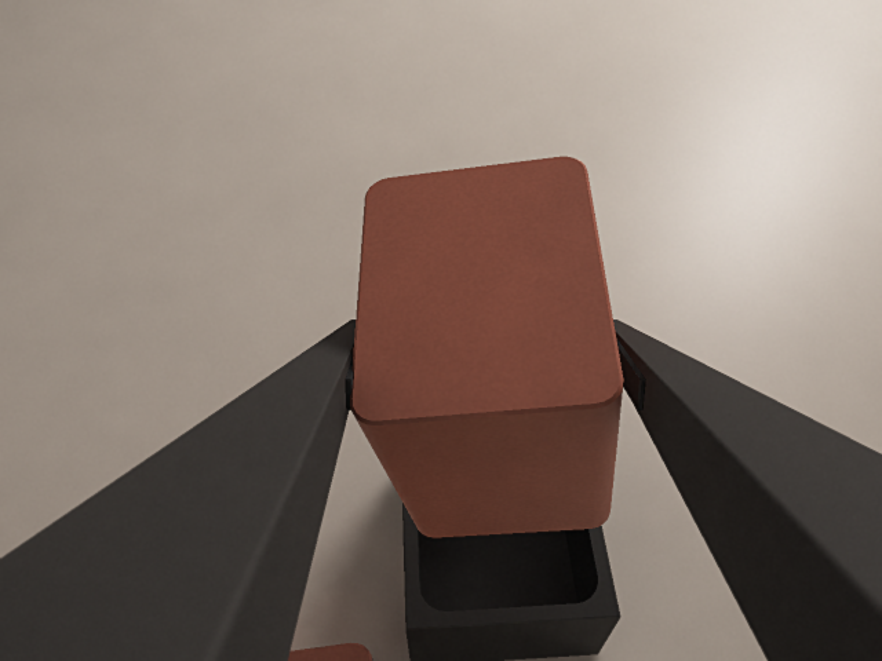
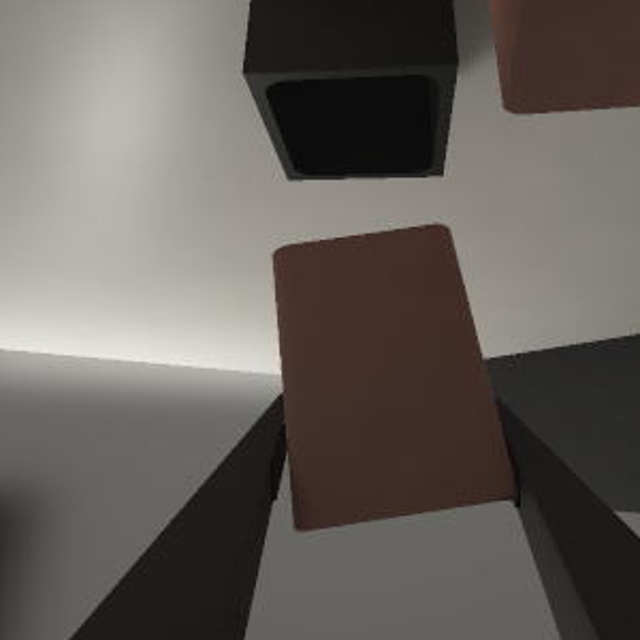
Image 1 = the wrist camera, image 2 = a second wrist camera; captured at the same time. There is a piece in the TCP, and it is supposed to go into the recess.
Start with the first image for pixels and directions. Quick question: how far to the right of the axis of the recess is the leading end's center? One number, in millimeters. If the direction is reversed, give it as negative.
-1.2
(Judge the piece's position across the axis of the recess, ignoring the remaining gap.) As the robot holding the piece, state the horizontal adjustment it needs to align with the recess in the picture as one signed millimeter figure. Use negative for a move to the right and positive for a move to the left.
-1.2 mm
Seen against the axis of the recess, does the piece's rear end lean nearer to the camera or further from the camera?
Nearer
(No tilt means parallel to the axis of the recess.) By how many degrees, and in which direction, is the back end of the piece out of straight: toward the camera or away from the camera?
6°, toward the camera
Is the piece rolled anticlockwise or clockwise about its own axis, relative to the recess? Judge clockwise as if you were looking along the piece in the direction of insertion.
Clockwise
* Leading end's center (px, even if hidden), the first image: [505, 420]
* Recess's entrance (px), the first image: [499, 501]
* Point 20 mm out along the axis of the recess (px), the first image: [504, 467]
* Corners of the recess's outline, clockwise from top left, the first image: [412, 417], [565, 409], [603, 601], [420, 613]
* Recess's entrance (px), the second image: [357, 133]
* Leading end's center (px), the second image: [362, 274]
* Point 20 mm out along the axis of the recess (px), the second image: [357, 195]
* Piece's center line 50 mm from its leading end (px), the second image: [397, 492]
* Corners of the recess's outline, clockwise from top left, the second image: [260, 81], [442, 73], [432, 172], [296, 176]
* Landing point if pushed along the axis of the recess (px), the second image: [362, 132]
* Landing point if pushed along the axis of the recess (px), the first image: [495, 502]
